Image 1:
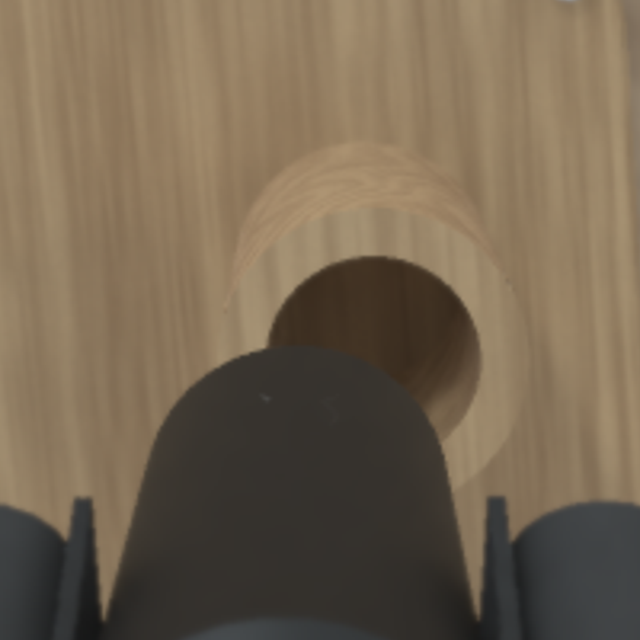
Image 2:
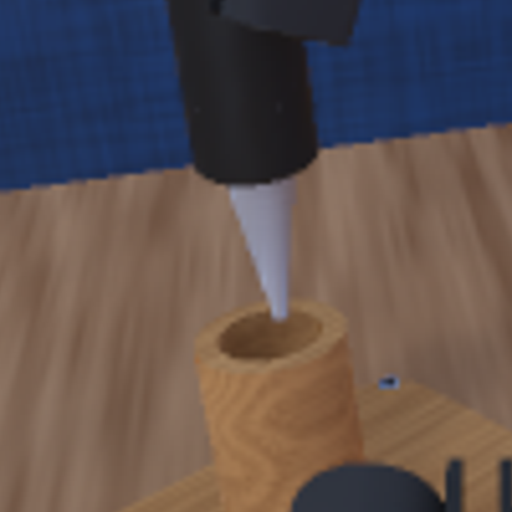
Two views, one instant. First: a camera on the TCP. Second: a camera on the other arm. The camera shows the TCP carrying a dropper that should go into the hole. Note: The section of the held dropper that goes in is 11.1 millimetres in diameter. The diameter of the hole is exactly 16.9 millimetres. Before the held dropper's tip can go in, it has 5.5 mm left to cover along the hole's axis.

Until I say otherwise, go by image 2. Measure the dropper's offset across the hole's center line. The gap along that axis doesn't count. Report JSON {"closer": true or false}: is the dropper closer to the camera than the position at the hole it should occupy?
{"closer": true}
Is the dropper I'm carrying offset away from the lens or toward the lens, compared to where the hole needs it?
It's offset toward the lens.
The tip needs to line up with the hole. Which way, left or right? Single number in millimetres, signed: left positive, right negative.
2.2
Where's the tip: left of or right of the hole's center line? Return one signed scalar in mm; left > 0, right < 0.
-2.2
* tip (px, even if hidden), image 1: [301, 376]
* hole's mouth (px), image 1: [373, 361]
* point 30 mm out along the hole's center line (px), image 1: [386, 483]
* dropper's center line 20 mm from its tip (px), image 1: [298, 458]
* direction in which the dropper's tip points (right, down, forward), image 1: [-0.02, -0.15, 0.99]
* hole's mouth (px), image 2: [270, 334]
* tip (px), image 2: [281, 316]
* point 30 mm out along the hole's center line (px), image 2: [241, 162]
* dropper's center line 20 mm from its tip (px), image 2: [263, 200]
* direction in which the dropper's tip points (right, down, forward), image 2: [0.08, 0.92, 0.38]
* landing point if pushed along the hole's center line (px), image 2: [286, 347]
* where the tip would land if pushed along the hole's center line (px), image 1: [301, 358]
